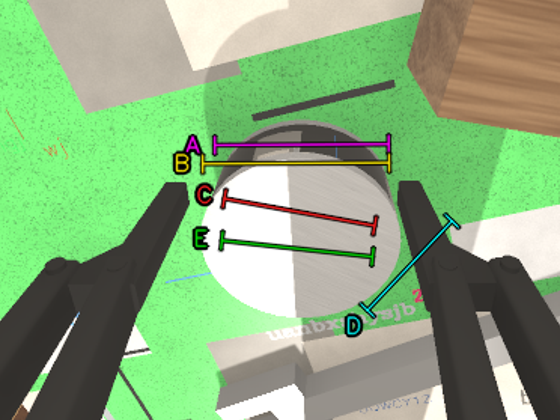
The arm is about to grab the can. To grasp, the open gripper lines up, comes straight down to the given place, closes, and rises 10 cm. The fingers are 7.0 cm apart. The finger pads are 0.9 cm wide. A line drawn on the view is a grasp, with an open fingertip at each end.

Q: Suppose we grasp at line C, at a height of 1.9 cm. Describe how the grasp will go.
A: A finger hits the can on the way in.
